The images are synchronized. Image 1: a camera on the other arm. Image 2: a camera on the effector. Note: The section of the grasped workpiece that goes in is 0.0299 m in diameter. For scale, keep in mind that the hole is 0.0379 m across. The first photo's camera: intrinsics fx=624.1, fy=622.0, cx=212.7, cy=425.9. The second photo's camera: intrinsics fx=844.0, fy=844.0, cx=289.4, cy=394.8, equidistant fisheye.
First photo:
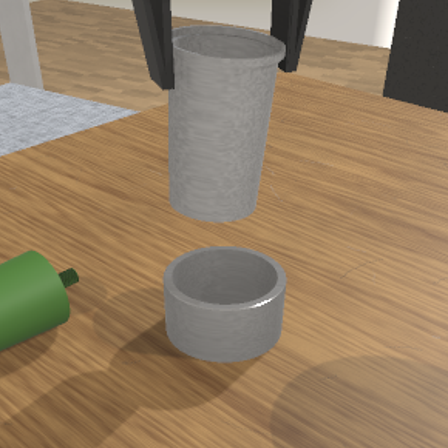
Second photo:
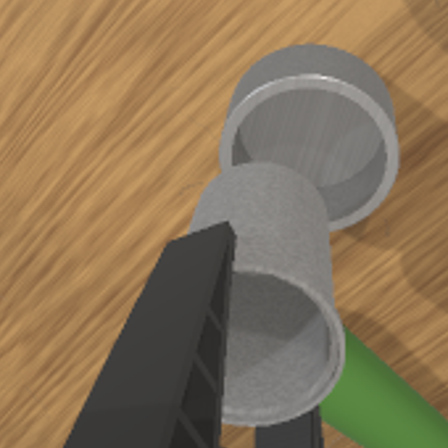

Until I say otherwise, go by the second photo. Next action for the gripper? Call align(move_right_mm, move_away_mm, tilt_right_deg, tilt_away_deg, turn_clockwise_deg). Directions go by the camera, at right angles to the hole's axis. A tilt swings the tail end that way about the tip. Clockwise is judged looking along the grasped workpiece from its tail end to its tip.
align(9.6, -5.3, 0, 4, 0)
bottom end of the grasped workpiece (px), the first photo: (212, 201)
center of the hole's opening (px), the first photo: (224, 275)
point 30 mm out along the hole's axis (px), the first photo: (226, 193)
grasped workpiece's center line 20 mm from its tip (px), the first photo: (217, 141)
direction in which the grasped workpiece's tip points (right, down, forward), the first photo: [-0.07, 0.71, 0.70]
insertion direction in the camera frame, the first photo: [0.00, 0.72, 0.70]
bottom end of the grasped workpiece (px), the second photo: (261, 222)
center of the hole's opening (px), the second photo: (309, 159)
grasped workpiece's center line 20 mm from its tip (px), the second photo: (255, 268)
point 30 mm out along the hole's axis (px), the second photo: (305, 223)
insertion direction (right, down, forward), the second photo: [0.04, -0.69, 0.72]
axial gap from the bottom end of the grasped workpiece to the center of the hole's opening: 23 mm
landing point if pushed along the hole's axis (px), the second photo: (268, 174)
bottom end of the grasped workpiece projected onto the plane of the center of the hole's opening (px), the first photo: (212, 261)
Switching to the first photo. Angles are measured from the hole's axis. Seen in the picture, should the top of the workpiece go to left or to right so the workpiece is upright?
left
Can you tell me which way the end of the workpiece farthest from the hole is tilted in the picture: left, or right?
Right
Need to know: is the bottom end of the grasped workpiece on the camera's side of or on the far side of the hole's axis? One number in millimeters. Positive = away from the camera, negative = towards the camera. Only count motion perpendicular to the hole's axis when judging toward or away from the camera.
10
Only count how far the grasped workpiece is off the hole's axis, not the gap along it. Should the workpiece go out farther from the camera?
No
